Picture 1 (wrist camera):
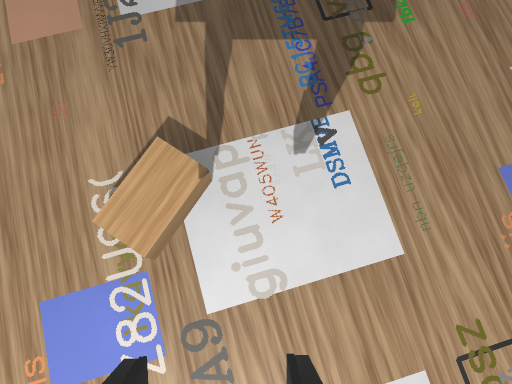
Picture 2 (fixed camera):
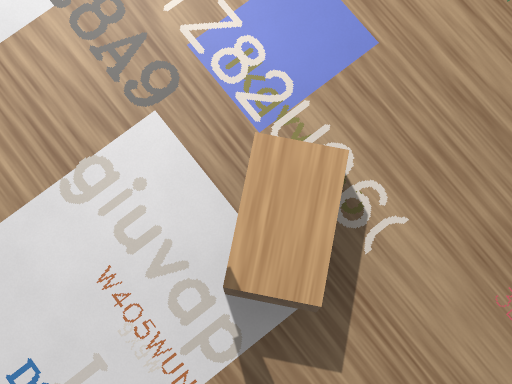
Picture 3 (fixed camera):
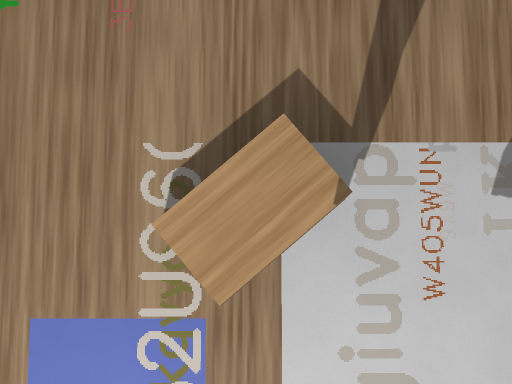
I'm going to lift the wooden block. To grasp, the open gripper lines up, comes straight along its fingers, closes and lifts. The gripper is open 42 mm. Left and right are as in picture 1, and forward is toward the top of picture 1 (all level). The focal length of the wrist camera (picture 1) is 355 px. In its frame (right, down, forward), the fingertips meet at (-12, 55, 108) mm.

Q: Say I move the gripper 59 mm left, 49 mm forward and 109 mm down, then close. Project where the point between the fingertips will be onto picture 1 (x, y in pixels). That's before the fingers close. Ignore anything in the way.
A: (140, 243)

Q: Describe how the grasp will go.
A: It slips out as the fingers close.

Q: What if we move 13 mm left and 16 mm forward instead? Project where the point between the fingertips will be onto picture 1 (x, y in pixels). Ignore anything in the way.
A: (175, 316)

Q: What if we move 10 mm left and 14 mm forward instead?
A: (186, 323)

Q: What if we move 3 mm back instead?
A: (217, 383)

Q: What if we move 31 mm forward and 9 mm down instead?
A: (221, 268)

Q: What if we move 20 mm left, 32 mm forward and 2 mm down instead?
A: (160, 265)
